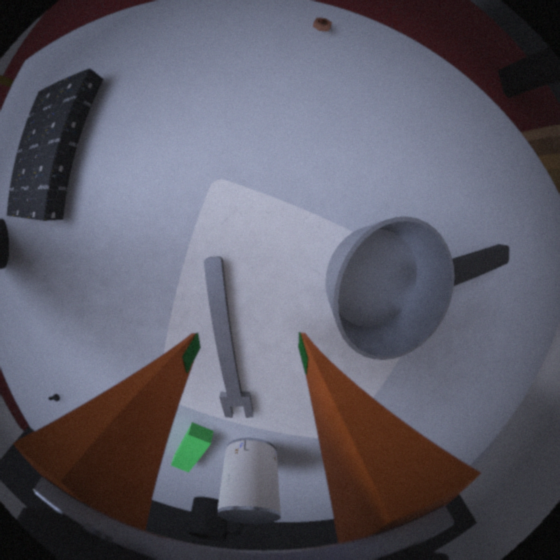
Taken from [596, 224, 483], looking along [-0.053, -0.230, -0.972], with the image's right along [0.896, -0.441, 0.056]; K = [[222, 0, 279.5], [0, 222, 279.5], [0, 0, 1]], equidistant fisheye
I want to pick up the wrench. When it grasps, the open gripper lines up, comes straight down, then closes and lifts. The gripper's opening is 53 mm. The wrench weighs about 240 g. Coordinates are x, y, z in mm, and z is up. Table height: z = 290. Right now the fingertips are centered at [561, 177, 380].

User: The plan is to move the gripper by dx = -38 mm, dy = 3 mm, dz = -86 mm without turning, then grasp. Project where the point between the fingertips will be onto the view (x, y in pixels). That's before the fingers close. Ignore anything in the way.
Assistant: [218, 308]

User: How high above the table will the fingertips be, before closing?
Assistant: 4 mm

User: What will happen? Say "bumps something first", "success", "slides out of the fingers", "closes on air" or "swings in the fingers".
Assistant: success
